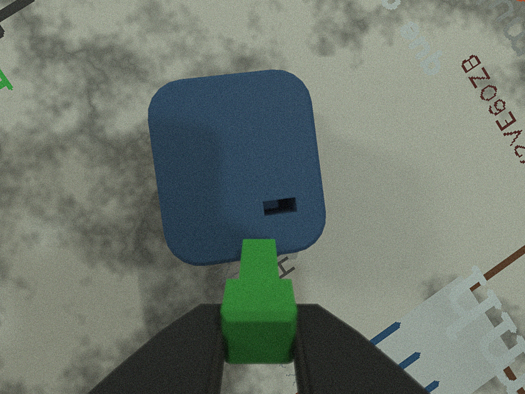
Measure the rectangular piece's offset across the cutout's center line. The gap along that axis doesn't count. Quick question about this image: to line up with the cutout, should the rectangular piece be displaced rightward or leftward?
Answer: It should be displaced rightward.

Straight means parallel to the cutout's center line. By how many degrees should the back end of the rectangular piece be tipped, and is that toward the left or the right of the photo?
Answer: 3°, toward the right.

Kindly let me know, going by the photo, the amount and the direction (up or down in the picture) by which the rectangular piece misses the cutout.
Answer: Down, 9.9 mm

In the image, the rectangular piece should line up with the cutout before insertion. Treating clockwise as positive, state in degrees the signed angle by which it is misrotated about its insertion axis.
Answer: +7°

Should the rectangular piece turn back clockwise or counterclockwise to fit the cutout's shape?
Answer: counterclockwise

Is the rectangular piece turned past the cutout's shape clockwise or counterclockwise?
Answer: clockwise

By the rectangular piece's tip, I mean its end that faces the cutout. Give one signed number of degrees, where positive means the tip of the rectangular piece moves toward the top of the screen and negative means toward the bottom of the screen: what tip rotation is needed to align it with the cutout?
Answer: -22

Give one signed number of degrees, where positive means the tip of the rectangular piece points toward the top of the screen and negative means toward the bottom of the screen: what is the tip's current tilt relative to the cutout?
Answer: 22
